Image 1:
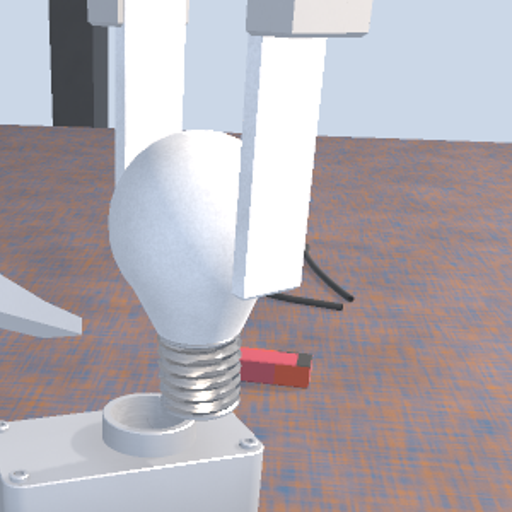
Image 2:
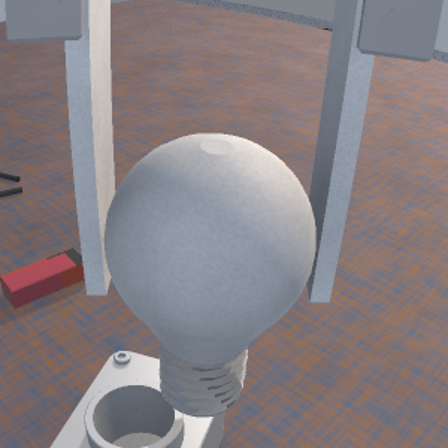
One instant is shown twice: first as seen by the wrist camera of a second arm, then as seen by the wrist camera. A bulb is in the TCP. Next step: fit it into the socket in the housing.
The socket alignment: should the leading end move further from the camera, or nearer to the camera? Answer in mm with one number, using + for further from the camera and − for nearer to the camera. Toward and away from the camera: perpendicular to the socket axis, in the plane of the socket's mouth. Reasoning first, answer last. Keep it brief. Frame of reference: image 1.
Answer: Image 1: leading end at (200, 402), socket at (149, 411)
Image 2: leading end at (201, 385), socket at (133, 415)
Let g be the gap along the axis, d the offset away from image 1's camera, and s the offset to the right in image 1
s ≈ 16.4 mm
In image 1 it looks 3.4 mm out along the axis: 0.9 g + 0.43 d - 0.01 s = 3.4
In image 2 it looks 21.9 mm across the axis (right is positive): -0.65 d + 0.76 s = 21.9
Solving: g = 10.9 mm, d = -14.5 mm
Final answer: 14.5

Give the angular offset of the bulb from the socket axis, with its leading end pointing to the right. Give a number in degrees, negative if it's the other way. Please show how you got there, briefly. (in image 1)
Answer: Leading end at (200, 402)
50 mm back along its center line: (197, 248)
If it were straight, that would be at (208, 244)
The difference has a component of 10.5 px to the left
At about 3.49 px/mm, that's 10.5 / 3.49 = 3.0 mm
Its back end leans asin(3.0 / 50) = 3° that way, so its leading end points to the right
Final answer: 3

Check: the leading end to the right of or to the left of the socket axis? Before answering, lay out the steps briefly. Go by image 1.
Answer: Leading end at (200, 402), socket at (149, 411)
Gap along the axis ≈ 10.9 mm
Pushed straight in, it lands at (198, 432)
Its miss has a component of 49.7 px to the right
Scale that way ≈ 3.02 px/mm
Offset = 49.7 / 3.02 = 16.5 mm
Final answer: right

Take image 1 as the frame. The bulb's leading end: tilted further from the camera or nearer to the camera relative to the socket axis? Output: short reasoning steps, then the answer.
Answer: If it were straight, the bulb would be seen about 65° from end-on
It's seen about 61° from end-on
Its back end leans 65 - 61 = 4° nearer to the camera, so its leading end points further from the camera
Final answer: further
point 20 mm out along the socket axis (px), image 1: (150, 356)
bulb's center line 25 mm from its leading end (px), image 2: (204, 330)
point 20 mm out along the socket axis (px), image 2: (128, 371)
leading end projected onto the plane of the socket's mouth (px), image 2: (201, 408)

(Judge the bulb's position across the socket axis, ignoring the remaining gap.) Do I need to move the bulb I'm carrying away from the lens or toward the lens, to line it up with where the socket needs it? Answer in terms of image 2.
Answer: I need to move it toward the lens.

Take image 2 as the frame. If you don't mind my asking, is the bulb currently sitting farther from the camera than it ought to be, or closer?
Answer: farther
